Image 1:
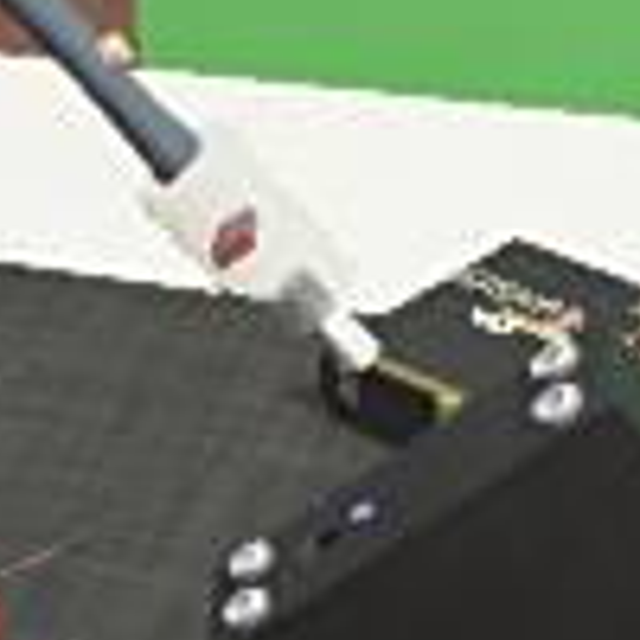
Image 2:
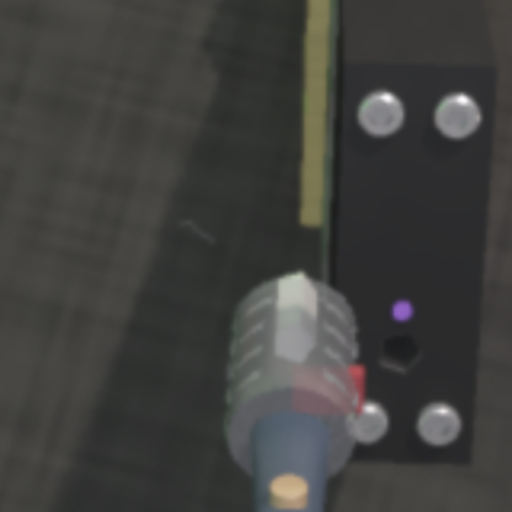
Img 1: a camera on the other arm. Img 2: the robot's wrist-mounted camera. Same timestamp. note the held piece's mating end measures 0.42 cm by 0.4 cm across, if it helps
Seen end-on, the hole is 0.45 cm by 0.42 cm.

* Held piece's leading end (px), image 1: (363, 358)
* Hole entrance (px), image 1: (320, 542)
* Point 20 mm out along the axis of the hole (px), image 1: (185, 404)
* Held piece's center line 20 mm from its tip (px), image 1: (231, 216)
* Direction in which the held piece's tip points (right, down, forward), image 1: [0.67, 0.68, 0.30]
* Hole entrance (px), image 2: (399, 352)
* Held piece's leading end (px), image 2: (295, 290)
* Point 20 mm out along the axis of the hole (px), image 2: (407, 456)
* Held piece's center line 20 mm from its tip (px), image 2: (292, 393)
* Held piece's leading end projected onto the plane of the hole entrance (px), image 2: (296, 252)
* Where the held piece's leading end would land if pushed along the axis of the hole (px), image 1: (416, 414)
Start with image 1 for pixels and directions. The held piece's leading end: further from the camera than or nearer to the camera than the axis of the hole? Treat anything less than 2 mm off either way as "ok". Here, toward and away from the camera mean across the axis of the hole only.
Further
